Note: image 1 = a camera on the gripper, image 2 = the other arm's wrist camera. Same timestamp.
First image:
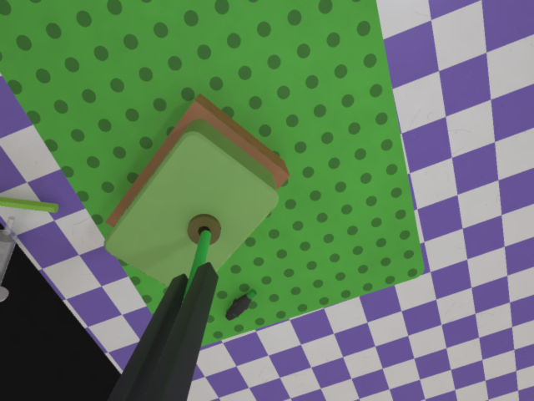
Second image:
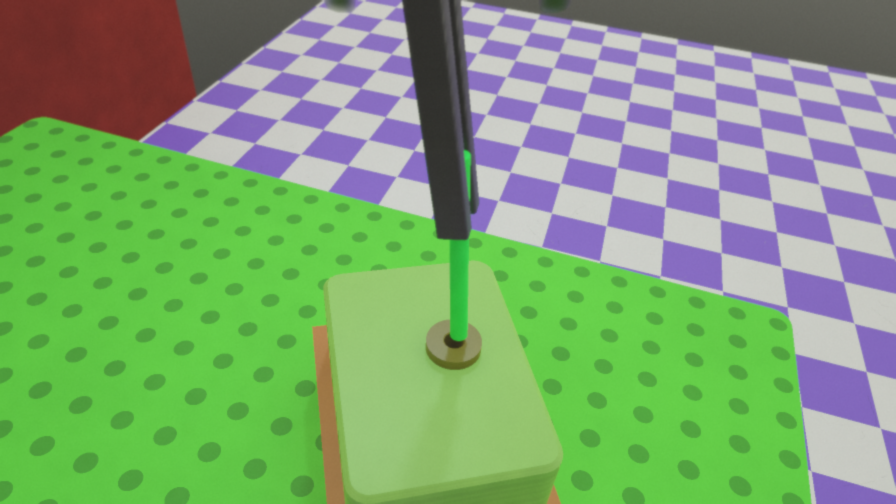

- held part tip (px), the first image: (205, 235)
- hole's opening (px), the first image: (204, 231)
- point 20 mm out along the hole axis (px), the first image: (200, 249)
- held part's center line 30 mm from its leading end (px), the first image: (200, 259)
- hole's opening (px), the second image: (454, 340)
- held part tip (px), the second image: (458, 334)
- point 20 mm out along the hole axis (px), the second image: (458, 300)
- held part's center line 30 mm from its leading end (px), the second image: (459, 268)
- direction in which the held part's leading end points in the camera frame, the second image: [0.01, 0.77, 0.64]
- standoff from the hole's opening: 3 mm
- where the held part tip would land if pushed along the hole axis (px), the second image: (458, 339)
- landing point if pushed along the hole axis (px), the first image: (206, 232)
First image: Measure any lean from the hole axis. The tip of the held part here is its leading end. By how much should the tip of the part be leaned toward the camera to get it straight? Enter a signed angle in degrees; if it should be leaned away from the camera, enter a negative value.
5°
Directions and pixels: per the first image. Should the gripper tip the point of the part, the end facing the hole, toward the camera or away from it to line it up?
Toward the camera
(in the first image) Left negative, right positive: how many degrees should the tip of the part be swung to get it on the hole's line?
-2°
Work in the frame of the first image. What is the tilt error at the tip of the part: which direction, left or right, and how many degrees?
Right, 2°
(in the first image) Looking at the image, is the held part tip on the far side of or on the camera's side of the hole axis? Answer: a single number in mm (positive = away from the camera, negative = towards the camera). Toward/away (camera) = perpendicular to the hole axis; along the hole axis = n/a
1
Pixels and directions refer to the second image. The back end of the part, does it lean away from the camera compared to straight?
Yes
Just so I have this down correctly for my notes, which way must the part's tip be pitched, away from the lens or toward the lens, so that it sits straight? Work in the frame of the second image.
Away
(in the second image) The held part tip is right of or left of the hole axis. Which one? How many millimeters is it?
right, 1 mm
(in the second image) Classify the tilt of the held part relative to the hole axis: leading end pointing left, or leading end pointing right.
right
